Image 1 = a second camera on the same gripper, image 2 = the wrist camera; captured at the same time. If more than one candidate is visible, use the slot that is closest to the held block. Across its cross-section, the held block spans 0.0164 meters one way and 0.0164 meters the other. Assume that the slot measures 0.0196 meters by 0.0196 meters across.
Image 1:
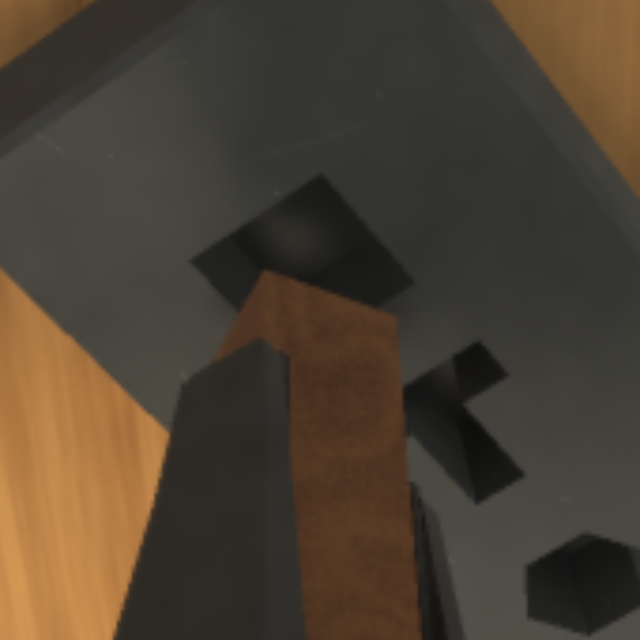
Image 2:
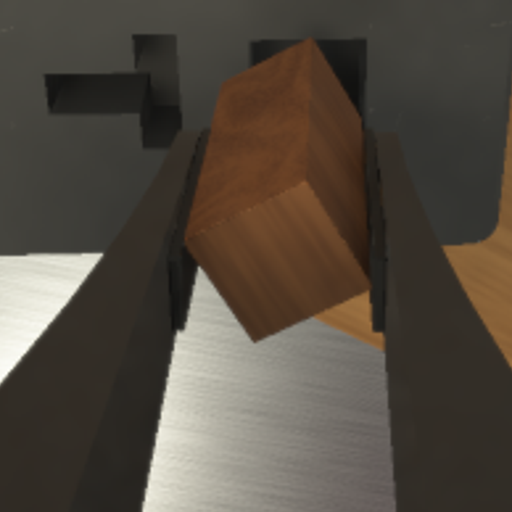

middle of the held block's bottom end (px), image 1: (300, 342)
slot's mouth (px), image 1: (303, 271)
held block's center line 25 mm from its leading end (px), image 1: (298, 521)
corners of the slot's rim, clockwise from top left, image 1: (188, 260), (321, 173), (416, 282), (286, 364)
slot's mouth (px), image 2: (308, 90)
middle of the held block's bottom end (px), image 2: (292, 100)
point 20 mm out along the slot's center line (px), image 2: (311, 158)
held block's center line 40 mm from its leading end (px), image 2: (280, 244)
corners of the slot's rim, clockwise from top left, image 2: (249, 40), (367, 38), (364, 138), (252, 140)
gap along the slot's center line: 8.1 mm
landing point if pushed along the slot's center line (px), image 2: (291, 75)
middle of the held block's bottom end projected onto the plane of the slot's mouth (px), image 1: (297, 299)
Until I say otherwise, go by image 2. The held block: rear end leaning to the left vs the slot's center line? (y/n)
yes
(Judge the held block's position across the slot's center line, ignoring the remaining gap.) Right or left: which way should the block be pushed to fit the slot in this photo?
It should be pushed to the right.
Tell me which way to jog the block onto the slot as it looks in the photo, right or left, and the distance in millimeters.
Right, 2.7 millimeters
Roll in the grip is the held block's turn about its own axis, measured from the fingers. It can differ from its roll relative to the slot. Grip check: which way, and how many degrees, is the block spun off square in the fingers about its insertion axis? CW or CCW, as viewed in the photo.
CCW 29°
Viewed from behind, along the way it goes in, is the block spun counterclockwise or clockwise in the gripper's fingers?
counterclockwise
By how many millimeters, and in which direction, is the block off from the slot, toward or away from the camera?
3.0 mm toward the camera
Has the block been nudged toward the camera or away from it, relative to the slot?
Toward it
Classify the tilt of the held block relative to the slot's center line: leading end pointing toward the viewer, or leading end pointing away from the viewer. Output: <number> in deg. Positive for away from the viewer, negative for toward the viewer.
6
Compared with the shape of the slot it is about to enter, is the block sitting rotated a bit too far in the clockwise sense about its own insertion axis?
No
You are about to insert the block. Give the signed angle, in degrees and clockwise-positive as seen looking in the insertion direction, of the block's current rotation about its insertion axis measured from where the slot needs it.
-29°
